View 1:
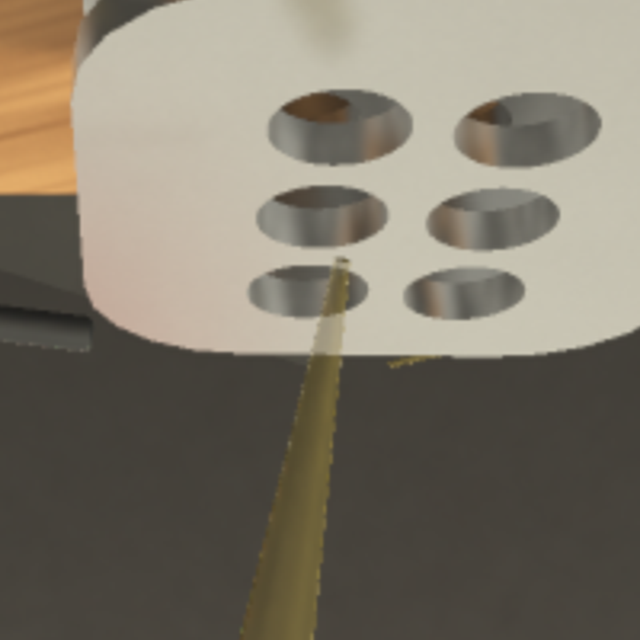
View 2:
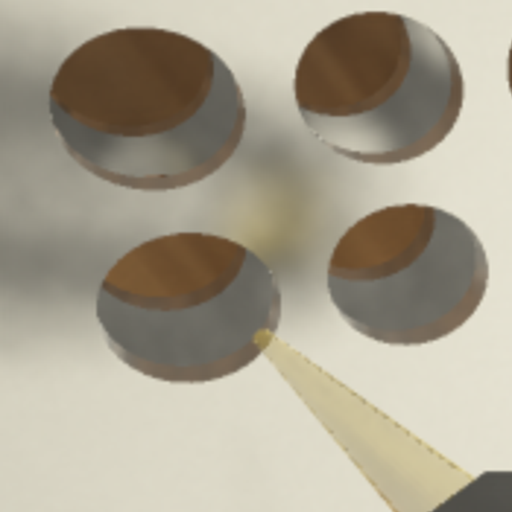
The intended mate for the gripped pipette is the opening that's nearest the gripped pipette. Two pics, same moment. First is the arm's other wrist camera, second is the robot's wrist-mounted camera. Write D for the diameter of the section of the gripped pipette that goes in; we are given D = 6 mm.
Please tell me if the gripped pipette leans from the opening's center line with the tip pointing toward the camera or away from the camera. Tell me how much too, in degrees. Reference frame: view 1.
12° toward
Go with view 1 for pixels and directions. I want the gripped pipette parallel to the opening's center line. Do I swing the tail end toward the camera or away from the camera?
toward
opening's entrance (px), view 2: (191, 308)
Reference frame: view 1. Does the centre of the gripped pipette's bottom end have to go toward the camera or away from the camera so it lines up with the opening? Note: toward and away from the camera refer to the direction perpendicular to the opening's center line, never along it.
toward
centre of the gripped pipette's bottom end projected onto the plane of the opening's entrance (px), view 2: (243, 297)
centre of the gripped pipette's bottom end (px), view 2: (262, 337)
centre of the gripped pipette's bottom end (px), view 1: (342, 259)
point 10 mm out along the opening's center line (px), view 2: (208, 351)
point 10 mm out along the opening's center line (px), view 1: (343, 242)
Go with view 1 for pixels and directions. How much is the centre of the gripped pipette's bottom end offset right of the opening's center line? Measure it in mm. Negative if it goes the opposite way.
0
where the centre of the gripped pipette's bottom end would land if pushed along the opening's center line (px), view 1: (338, 150)
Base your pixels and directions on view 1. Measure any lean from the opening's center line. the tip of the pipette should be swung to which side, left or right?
left
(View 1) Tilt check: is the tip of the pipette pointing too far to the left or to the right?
right
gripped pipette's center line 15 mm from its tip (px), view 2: (365, 432)
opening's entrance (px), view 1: (339, 128)
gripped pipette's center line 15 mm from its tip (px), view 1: (309, 448)
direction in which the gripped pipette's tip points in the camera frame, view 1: [0.18, -0.97, 0.18]
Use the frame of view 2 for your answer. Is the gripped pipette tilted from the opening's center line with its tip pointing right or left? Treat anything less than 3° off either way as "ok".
left
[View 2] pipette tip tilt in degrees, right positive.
-11
